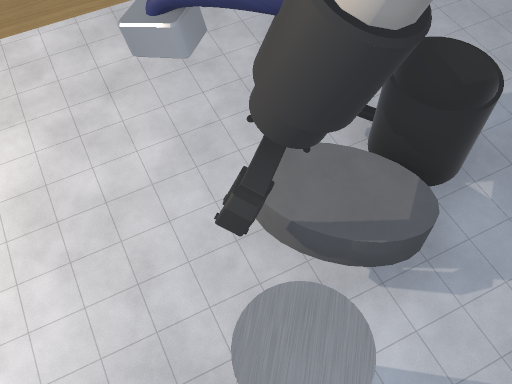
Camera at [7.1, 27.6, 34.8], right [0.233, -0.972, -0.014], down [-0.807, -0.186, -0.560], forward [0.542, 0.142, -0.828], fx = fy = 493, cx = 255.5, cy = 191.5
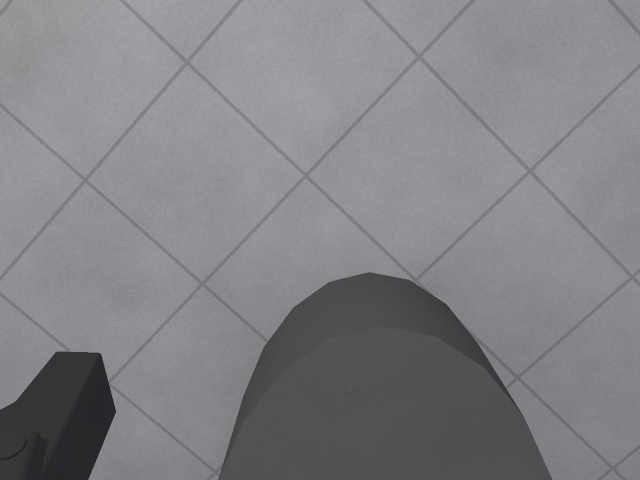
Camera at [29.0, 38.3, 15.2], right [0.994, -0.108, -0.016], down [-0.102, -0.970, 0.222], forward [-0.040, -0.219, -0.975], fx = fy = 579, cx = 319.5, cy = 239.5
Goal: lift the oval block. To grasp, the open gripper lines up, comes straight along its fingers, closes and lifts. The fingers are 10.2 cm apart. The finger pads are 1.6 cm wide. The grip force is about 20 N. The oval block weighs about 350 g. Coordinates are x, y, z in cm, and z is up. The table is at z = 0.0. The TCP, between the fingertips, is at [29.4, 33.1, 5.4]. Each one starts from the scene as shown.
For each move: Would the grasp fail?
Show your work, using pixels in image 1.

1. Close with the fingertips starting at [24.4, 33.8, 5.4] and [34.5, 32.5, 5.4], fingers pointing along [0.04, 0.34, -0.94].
Open fingertips: [233, 212] and [281, 112]
Their height above the table: 5.4 cm
Way in: clear.
Between the pads: nothing. They close 1.1 cm short of it.
Answer: Yes

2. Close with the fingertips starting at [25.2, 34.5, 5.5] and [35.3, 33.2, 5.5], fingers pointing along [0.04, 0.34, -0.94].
Open fingertips: [226, 199] and [274, 101]
Their height above the table: 5.5 cm
Way in: clear.
Between the pads: nothing. They close 1.3 cm short of it.
Answer: Yes
